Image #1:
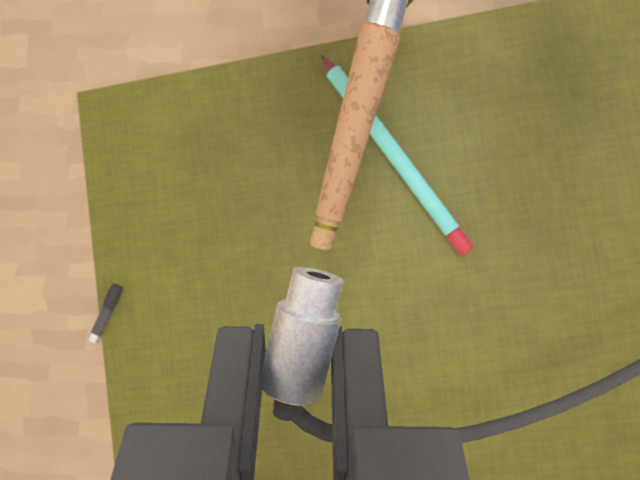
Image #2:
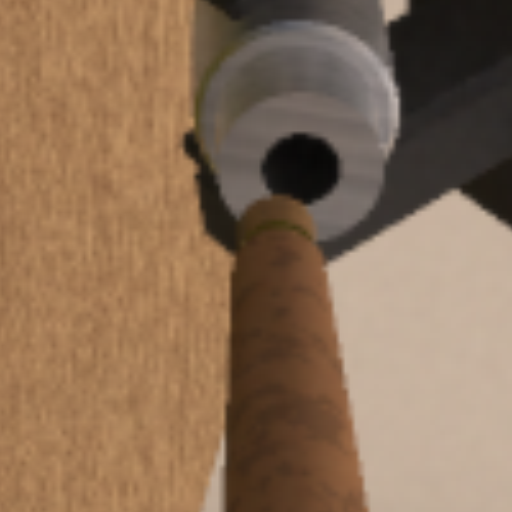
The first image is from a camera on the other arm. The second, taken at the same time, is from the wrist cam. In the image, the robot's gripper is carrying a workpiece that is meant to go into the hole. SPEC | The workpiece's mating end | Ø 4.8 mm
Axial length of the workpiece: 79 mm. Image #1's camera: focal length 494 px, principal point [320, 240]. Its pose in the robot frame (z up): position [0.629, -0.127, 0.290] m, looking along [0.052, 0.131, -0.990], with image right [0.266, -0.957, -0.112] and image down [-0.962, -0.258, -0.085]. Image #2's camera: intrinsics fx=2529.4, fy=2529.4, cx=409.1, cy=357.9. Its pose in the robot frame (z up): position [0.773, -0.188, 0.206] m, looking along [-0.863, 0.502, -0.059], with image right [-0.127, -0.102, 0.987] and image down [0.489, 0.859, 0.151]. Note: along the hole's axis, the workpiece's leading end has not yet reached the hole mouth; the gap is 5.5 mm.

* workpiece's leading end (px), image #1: [320, 247]
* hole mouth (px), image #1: [318, 275]
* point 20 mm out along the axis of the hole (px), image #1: [342, 181]
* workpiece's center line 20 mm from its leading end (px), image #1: [346, 154]
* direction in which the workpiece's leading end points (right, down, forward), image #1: [-0.27, 0.95, 0.15]
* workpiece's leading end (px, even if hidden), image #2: [275, 225]
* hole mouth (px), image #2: [301, 169]
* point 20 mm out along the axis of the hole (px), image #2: [314, 323]
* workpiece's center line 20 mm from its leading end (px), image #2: [286, 382]
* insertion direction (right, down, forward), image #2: [-0.08, -0.51, 0.86]
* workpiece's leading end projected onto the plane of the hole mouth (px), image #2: [273, 186]
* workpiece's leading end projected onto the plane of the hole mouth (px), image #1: [313, 272]
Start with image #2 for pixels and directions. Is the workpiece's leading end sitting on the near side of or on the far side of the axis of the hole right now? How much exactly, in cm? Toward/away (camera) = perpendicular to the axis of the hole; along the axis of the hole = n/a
0.11 cm to the far side
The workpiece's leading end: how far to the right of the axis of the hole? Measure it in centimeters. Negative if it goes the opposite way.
-0.19
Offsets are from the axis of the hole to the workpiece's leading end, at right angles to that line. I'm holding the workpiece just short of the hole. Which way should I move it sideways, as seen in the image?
Right.
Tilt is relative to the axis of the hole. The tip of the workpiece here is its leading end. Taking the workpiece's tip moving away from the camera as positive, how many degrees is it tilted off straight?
2°
